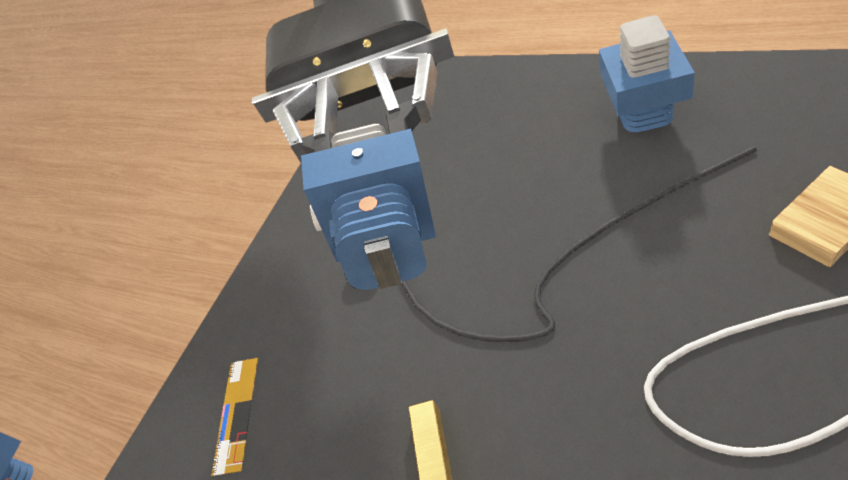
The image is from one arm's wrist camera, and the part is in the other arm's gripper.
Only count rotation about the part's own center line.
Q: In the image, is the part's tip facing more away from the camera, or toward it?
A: Toward

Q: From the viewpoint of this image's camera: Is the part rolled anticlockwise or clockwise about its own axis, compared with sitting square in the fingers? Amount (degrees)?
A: Clockwise, 7°
